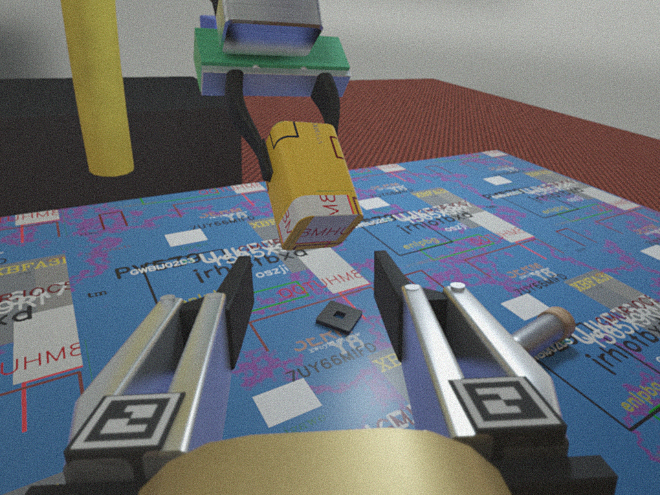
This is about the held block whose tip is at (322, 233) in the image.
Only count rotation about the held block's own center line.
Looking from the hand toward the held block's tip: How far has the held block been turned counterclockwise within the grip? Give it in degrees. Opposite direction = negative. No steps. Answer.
+6
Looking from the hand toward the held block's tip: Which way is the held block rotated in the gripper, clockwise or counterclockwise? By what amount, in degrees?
counterclockwise, 6 deg
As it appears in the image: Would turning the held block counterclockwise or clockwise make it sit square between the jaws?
counterclockwise
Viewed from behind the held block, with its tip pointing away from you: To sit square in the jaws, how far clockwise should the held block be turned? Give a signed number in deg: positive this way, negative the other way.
+6
